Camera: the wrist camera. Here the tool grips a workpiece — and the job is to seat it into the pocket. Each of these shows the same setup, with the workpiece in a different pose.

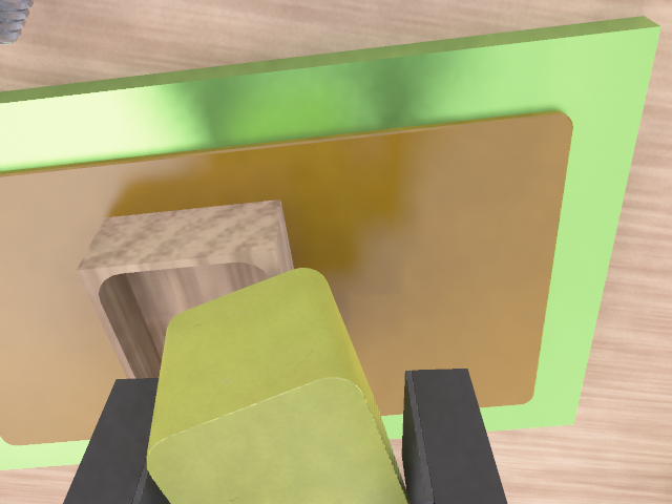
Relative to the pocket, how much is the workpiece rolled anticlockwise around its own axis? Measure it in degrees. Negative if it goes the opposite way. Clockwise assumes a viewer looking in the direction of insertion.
12
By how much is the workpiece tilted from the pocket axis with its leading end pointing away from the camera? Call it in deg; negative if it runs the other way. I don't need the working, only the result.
12
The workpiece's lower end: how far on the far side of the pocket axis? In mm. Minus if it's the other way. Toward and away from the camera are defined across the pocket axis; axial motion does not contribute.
-3.8
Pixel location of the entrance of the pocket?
[206, 353]
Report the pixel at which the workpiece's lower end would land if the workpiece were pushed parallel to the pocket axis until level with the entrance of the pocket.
[282, 349]

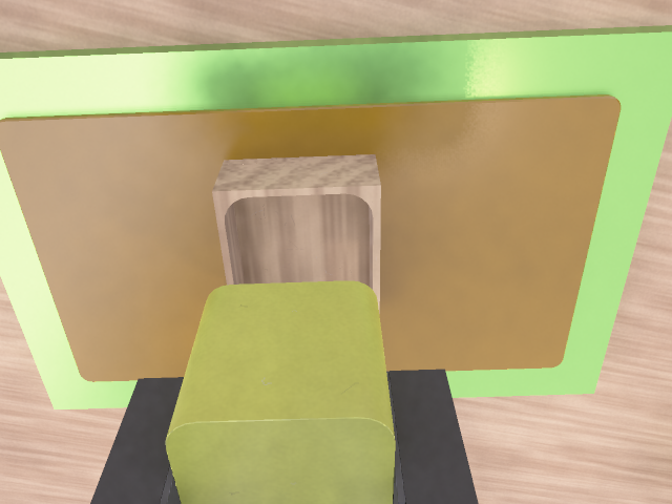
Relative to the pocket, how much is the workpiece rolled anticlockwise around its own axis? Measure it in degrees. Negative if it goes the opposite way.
0
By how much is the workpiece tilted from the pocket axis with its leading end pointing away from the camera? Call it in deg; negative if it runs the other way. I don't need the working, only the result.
0
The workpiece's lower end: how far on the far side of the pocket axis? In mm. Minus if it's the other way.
0.0
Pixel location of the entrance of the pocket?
[303, 279]
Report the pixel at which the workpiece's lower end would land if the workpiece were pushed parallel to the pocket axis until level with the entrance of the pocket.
[303, 279]

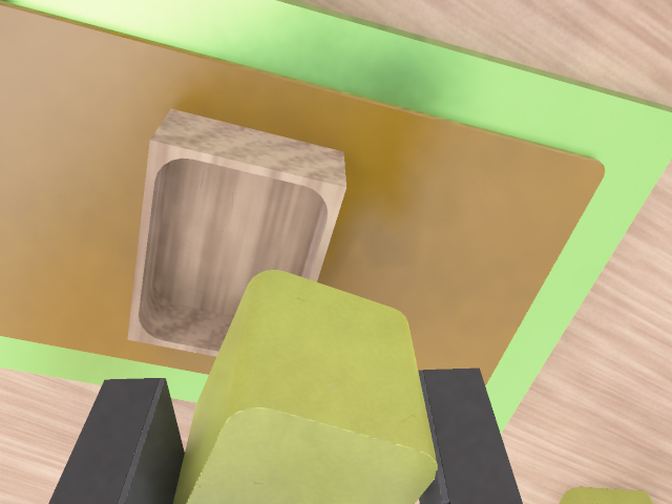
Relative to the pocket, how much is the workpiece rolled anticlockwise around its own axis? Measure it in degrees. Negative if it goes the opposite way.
-8
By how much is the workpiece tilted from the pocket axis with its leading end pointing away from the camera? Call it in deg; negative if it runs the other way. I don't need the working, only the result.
0
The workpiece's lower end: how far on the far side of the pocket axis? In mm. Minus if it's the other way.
10.2
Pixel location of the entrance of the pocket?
[228, 269]
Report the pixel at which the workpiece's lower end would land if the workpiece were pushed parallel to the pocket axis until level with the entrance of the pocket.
[299, 318]

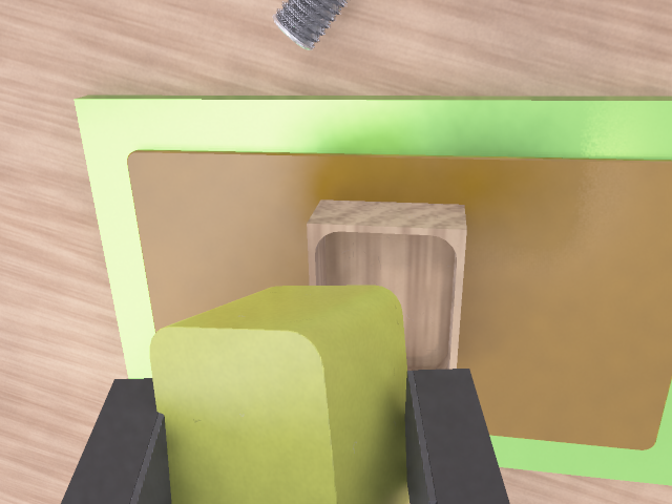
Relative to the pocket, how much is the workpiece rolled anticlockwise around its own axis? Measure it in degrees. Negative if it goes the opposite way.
9
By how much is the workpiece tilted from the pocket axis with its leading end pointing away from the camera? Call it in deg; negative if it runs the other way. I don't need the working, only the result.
10
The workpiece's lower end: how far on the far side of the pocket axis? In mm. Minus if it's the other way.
-1.2
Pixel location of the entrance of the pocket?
[383, 318]
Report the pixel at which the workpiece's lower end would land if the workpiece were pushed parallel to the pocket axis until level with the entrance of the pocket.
[357, 307]
